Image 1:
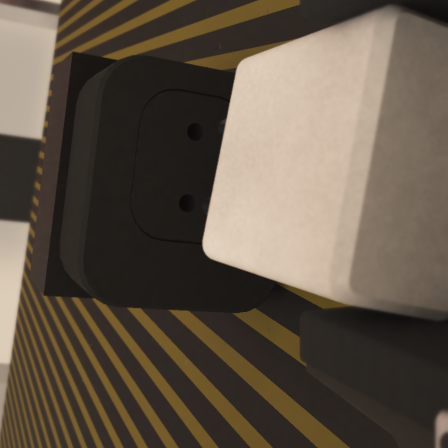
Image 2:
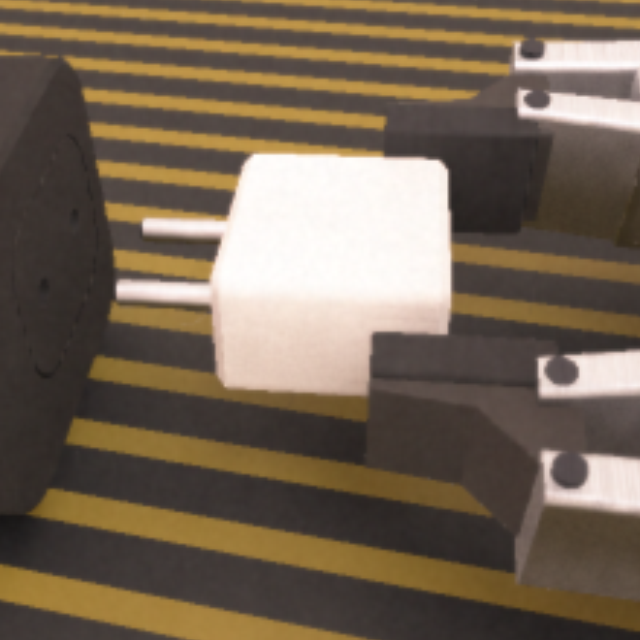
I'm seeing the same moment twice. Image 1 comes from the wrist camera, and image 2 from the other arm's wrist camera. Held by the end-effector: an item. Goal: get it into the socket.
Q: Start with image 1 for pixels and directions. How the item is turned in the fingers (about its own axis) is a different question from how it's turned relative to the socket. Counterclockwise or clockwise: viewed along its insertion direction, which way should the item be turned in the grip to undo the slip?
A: It should be turned counterclockwise in the grip.
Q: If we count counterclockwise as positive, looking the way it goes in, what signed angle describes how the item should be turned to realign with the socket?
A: 6°
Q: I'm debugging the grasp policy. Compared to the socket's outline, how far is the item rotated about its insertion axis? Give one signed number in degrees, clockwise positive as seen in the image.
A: 6°
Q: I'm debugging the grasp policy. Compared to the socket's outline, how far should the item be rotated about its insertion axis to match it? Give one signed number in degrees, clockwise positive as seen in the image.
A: -6°
